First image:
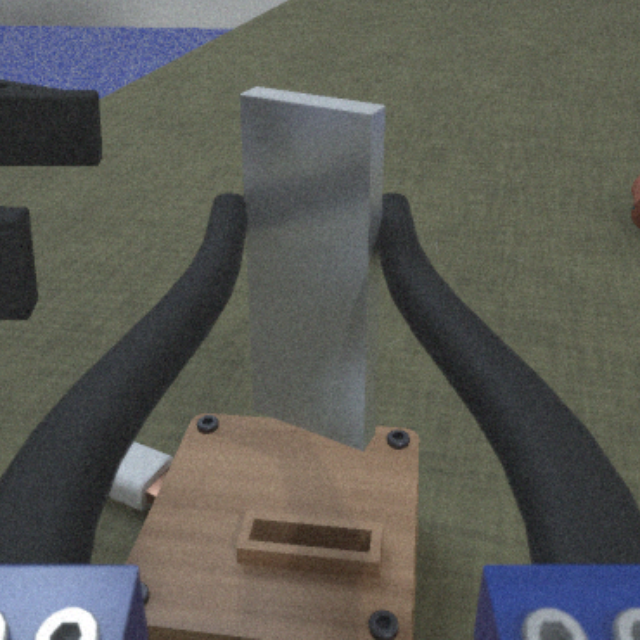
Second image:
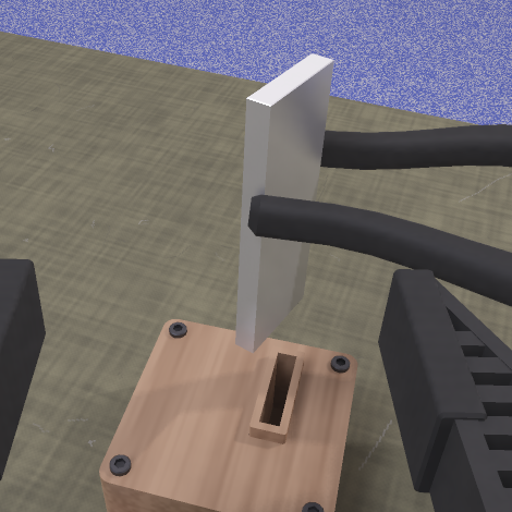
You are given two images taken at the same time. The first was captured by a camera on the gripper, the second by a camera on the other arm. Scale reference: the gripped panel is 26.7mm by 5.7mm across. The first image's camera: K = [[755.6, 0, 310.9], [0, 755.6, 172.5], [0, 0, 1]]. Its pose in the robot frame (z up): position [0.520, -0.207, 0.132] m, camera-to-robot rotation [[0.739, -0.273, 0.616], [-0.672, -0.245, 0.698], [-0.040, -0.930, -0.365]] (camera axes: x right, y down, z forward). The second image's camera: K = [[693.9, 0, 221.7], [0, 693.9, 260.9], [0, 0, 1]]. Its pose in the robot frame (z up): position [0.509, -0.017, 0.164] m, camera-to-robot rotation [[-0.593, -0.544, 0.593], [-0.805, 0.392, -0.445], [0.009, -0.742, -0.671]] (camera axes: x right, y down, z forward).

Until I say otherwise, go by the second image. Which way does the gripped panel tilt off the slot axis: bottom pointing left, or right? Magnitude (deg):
0°
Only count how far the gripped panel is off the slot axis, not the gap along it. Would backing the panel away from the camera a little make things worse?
Yes
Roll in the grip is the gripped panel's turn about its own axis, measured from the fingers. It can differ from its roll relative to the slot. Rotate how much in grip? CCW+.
+29°
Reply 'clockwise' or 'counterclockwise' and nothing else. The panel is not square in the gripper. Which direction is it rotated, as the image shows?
clockwise
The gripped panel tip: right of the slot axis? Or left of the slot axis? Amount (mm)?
Left, 4.1 mm
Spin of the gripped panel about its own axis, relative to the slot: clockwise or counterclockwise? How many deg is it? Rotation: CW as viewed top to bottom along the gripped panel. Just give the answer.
Clockwise, 20°
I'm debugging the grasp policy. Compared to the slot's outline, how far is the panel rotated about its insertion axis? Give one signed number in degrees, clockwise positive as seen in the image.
20°
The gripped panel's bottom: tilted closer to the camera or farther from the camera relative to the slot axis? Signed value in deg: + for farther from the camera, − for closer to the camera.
-2
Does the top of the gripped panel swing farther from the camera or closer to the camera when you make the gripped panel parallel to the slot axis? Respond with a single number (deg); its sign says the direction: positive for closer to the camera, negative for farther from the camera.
2
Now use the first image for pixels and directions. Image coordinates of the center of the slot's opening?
(310, 535)
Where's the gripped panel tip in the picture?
(312, 423)
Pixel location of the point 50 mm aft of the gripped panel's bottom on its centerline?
(311, 211)
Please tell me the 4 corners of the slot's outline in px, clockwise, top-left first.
(254, 518), (371, 530), (369, 552), (248, 540)
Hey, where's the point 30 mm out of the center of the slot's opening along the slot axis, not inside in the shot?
(304, 426)
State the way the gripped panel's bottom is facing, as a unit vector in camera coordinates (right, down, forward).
[0.01, 0.93, 0.37]
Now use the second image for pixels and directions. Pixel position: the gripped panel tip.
(270, 320)
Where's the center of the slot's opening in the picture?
(278, 387)
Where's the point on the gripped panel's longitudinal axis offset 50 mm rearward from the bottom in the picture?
(284, 167)
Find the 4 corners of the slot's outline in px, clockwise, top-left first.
(278, 352), (296, 356), (279, 426), (259, 421)
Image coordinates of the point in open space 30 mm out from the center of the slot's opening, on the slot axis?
(285, 319)
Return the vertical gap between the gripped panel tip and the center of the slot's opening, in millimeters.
27.4 mm
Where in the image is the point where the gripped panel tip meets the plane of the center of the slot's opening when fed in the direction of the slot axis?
(265, 382)
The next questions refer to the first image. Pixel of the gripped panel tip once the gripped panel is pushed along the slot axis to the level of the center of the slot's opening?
(317, 520)
